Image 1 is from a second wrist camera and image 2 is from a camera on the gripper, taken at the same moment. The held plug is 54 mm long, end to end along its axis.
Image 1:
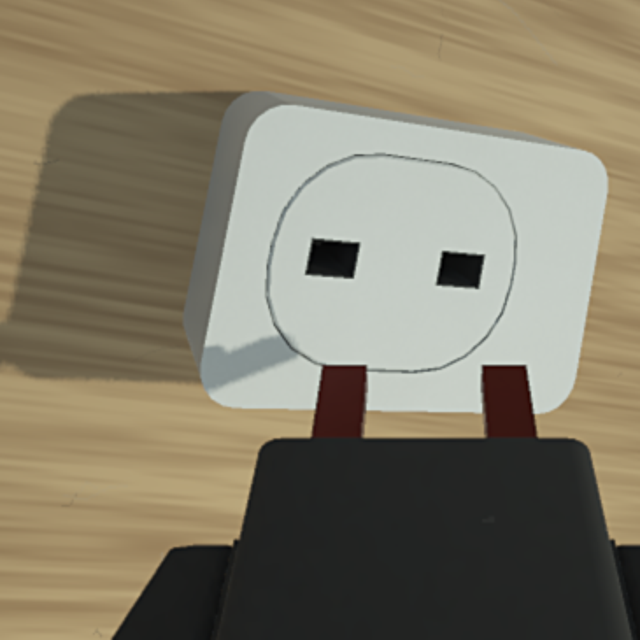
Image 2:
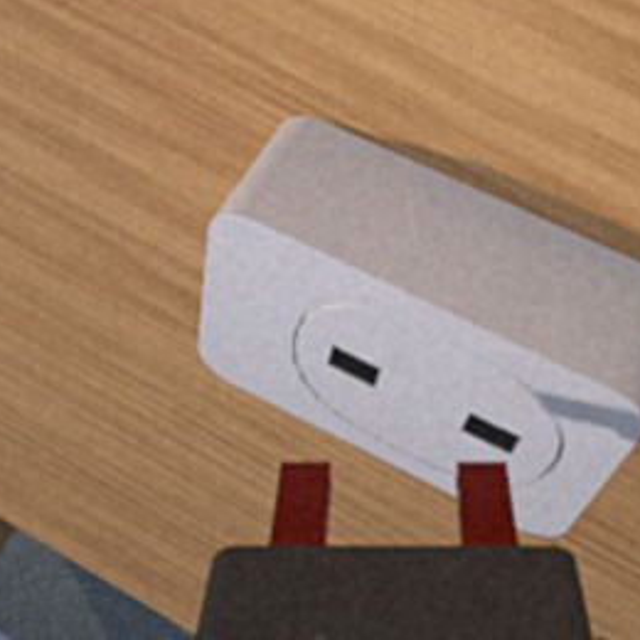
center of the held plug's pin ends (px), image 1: (424, 373)
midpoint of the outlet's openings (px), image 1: (398, 264)
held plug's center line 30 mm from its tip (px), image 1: (424, 581)
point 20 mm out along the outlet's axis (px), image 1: (450, 306)
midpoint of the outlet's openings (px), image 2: (421, 399)
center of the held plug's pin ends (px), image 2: (393, 471)
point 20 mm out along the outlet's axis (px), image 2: (366, 527)
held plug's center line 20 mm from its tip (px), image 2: (393, 612)
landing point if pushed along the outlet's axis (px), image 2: (438, 364)
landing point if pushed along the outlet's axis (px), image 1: (384, 330)
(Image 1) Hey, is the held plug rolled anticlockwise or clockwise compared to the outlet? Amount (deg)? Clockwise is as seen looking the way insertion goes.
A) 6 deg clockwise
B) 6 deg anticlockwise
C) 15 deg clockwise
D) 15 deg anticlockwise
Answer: D
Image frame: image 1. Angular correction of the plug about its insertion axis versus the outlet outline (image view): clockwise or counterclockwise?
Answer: clockwise
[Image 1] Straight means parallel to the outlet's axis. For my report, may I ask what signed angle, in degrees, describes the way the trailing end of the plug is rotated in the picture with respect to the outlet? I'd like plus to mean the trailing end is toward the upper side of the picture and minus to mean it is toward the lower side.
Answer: -19°
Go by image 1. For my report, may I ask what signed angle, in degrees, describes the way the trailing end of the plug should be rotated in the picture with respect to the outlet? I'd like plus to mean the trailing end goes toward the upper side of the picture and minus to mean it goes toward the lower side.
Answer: +19°
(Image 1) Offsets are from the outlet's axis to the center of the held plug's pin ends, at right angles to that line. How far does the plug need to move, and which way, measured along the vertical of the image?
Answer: 10 mm toward the top
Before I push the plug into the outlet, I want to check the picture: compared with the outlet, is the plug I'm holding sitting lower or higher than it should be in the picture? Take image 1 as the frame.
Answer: lower
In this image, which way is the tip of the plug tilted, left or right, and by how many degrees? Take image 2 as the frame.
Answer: Left, 17 degrees
